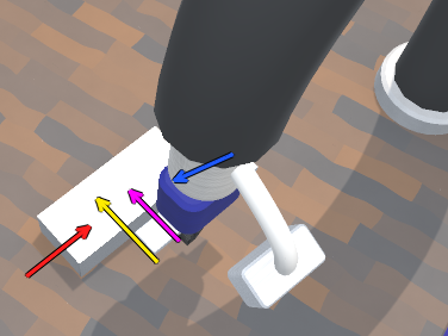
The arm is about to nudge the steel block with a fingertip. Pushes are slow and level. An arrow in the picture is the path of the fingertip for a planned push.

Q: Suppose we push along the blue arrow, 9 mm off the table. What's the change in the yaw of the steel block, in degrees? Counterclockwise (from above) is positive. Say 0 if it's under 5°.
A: 0
